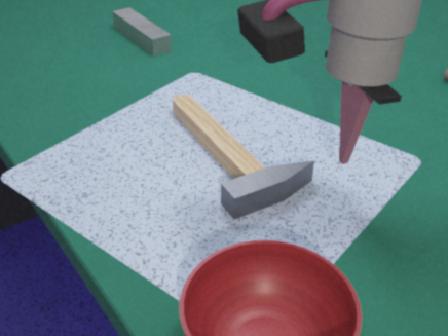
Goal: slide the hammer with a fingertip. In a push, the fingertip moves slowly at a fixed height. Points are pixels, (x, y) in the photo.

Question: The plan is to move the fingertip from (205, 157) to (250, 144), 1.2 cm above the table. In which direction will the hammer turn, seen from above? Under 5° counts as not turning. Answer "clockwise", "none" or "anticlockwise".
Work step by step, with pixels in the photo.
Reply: In the photo, it goes mostly right.
The center of mass is at (257, 182).
The push's line passes above the center of mass.
Pushing right, above the center of mass, turns it clockwise.
Answer: clockwise
